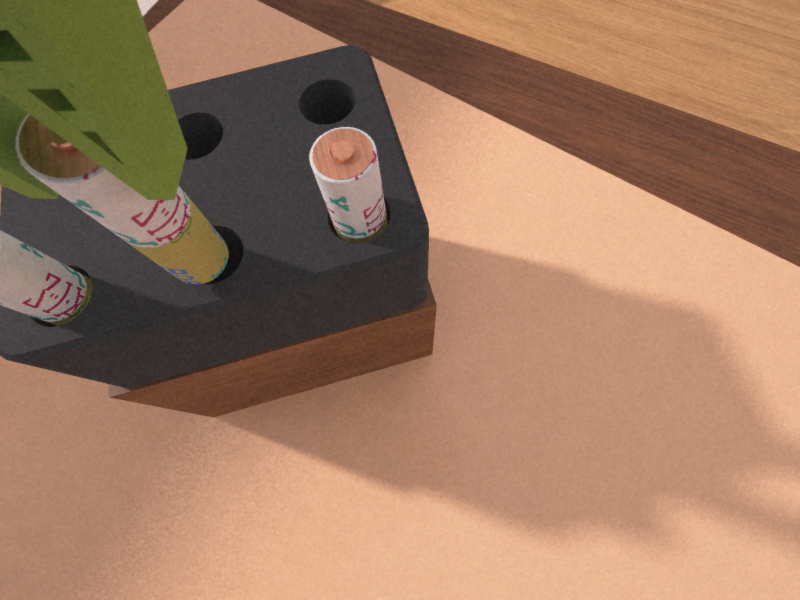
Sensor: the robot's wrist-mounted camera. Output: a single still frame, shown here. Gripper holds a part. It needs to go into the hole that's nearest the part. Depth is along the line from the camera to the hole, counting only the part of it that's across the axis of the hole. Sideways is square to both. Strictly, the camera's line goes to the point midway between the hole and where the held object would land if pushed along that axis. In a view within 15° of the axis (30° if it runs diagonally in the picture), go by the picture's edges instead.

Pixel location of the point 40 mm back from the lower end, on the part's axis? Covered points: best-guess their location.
[109, 172]

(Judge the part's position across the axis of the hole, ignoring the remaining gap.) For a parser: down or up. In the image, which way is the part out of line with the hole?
down

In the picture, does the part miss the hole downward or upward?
It misses downward in the picture.

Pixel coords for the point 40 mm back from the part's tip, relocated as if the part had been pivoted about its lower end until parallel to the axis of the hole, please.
[82, 152]

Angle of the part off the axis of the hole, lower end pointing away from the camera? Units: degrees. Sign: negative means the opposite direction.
9

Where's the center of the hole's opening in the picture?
[211, 254]

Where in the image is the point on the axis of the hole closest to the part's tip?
[202, 245]

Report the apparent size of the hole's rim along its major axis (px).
67 px

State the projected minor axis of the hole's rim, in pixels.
55 px

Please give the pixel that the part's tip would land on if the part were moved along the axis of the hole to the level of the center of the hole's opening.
[208, 265]

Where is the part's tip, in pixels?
[199, 256]
